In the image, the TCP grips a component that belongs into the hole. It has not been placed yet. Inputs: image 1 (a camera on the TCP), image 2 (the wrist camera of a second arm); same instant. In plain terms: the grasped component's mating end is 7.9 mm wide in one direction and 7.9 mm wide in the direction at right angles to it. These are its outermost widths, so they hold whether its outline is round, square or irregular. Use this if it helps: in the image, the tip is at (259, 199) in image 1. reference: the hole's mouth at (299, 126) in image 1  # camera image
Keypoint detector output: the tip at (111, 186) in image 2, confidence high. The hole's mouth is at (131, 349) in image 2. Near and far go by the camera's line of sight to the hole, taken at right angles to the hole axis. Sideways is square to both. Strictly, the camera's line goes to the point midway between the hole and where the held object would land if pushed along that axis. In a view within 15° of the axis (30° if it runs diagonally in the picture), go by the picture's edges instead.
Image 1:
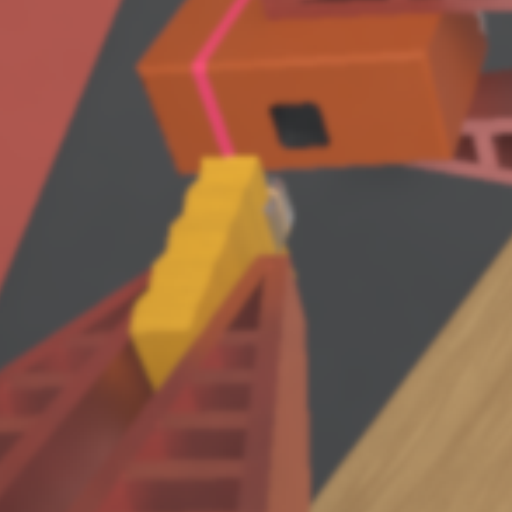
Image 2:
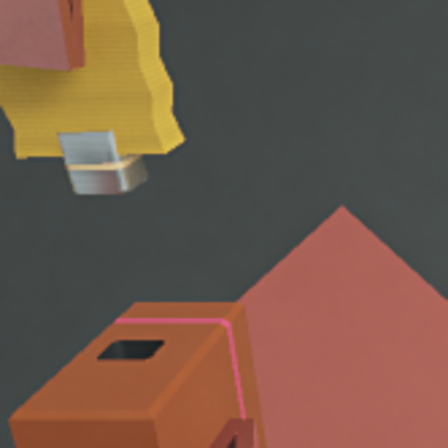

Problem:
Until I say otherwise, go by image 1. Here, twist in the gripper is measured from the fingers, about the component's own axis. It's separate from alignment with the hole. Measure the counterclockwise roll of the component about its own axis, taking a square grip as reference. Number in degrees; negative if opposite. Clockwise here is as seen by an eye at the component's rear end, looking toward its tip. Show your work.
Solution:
Across its tip, its midline runs from (229, 200) to (288, 197)
Square in the fingers, that would run from (229, 200) to (288, 197)
So it's rolled about 0°
So: 0
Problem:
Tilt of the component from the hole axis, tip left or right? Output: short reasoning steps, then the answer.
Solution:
Tip at (259, 199)
20 mm back along its center line: (223, 293)
If it were straight, that would be at (213, 288)
The difference has a component of 11.0 px right
At about 8.66 px/mm, that's 11.0 / 8.66 = 1.3 mm
Its rear end leans asin(1.3 / 20) = 4° that way, so its tip points left
So: left
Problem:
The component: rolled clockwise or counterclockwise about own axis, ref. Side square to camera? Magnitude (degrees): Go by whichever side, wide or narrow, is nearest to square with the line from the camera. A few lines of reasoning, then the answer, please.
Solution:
Across its tip, its midline runs from (229, 200) to (288, 197)
Square to the camera, that would run from (229, 188) to (288, 209)
So it's rolled about 30° counterclockwise
So: counterclockwise, 30°
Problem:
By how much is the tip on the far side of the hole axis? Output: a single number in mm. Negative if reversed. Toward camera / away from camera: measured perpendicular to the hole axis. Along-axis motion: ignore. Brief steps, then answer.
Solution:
Image 1: tip at (259, 199), hole at (299, 126)
Image 2: tip at (111, 186), hole at (131, 349)
Let g be the gap along the axis, d the offset away from image 1's camera, and s the offset to the right in image 1
s ≈ -0.3 mm
In image 1 it looks 11.3 mm out along the axis: 0.57 g + 0.82 d = 11.3
In image 2 it looks 22.1 mm out along the axis: 0.94 g + 0.31 d - 0.17 s = 22.1
Solving: g = 24.5 mm, d = -3.3 mm
So: -3.3
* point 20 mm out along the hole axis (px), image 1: (262, 198)
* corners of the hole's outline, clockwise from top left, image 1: (265, 103), (319, 101), (332, 147), (281, 150)
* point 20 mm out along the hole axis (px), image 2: (102, 216)
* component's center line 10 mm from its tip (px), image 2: (91, 110)
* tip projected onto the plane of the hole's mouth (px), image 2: (146, 354)
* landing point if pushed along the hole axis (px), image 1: (306, 108)
